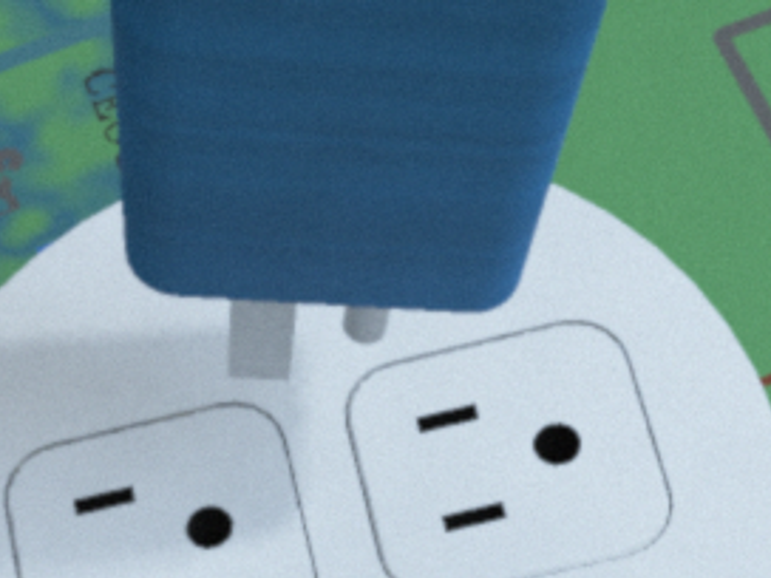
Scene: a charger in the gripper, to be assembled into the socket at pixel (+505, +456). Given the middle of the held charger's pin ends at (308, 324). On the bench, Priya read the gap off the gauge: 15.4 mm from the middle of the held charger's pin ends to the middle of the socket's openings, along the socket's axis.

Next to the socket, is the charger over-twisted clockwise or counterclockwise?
clockwise
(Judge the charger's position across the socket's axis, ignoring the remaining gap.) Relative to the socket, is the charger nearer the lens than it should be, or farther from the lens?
Farther
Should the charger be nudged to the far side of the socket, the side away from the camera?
No
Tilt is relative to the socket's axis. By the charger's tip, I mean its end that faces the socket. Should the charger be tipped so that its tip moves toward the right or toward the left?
Its tip should move toward the right.
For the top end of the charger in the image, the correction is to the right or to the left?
left
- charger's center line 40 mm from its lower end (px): (343, 21)
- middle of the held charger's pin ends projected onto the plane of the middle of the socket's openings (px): (323, 404)
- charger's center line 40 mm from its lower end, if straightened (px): (250, 27)
